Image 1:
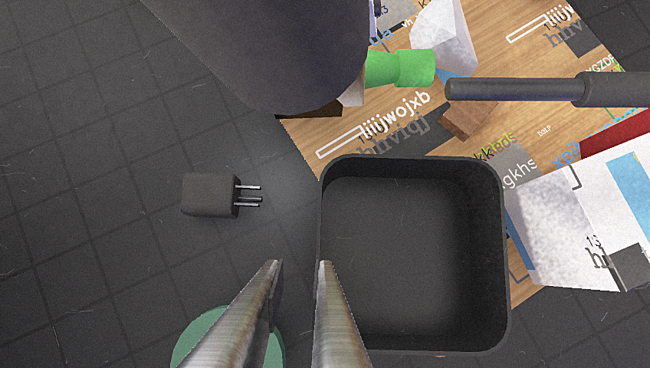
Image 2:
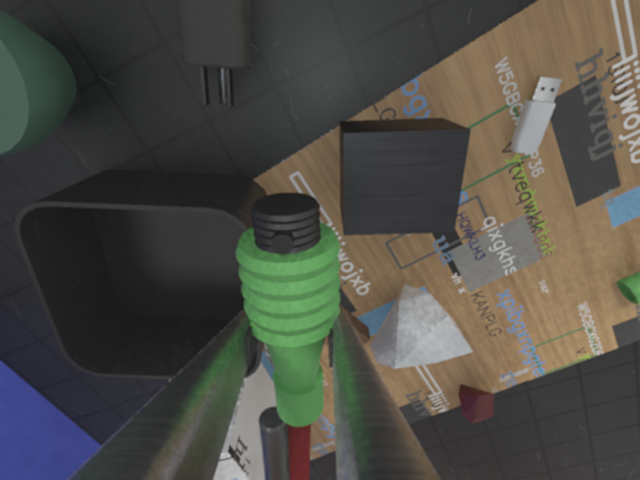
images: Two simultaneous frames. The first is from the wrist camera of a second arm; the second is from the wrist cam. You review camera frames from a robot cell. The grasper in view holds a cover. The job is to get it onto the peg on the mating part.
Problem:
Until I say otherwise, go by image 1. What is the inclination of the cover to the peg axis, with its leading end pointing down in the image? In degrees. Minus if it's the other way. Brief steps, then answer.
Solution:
Leading end at (430, 68)
30 mm back along its center line: (370, 69)
If it were straight, that would be at (370, 67)
The difference has a component of 1.4 px down in the image
At about 2.09 px/mm, that's 1.4 / 2.09 = 0.7 mm
Its back end leans asin(0.7 / 30) = 1° that way, so its leading end points up in the image
Final answer: -1
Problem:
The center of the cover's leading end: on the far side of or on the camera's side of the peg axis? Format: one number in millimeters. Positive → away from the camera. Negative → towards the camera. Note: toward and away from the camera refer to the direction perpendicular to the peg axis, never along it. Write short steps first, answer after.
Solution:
Image 1: leading end at (430, 68), peg at (447, 89)
Image 2: leading end at (300, 404), peg at (272, 417)
Let g be the gap along the axis, d the offset away from image 1's camera, and s the offset downward in image 1
s ≈ -10.2 mm
In image 1 it looks 9.1 mm out along the axis: 0.95 g + 0.3 d + 0.01 s = 9.1
In image 2 it looks 10.9 mm across the axis (right is positive): 0.62 d - 0.78 s = 10.9
Solving: g = 8.2 mm, d = 4.7 mm
Final answer: 4.7
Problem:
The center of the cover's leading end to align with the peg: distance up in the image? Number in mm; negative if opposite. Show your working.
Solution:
Leading end at (430, 68), peg at (447, 89)
Gap along the axis ≈ 8.2 mm
Pushed straight on, it lands at (446, 68)
Its miss has a component of 21.1 px up in the image
Scale that way ≈ 2.08 px/mm
Offset = 21.1 / 2.08 = 10.1 mm
Final answer: -10.1
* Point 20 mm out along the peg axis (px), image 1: (407, 89)
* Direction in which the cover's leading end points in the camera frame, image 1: [1.00, -0.03, 0.04]
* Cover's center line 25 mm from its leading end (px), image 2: (296, 358)
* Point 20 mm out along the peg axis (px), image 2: (270, 381)
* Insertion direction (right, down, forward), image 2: [-0.01, 0.89, 0.45]
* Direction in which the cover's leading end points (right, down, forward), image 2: [0.02, 0.89, 0.46]
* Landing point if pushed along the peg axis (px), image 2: (300, 418)
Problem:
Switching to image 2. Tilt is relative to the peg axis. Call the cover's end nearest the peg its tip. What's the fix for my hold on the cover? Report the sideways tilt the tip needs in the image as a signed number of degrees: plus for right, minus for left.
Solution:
-2°
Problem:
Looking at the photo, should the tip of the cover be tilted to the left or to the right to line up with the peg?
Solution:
To the left.
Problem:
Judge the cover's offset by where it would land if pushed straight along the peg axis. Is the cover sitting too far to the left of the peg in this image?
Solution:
No
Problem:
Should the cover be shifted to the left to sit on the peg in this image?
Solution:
Yes
